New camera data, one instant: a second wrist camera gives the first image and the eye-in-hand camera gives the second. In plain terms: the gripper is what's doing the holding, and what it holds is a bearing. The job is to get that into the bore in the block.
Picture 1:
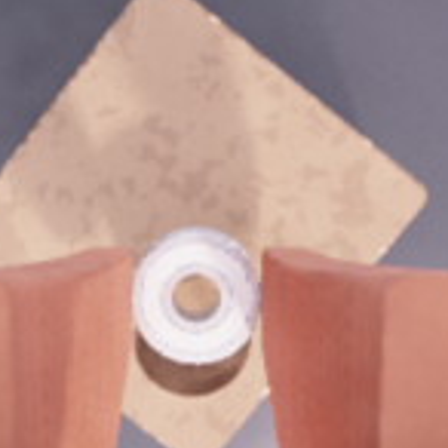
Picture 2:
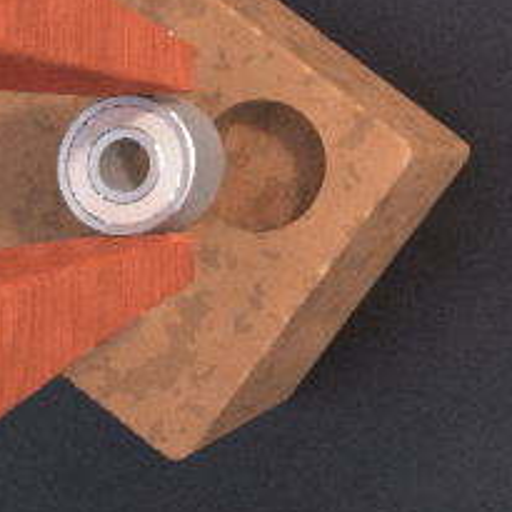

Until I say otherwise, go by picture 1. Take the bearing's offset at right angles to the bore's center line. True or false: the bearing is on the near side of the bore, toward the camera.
True
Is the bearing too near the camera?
Yes
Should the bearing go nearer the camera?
No
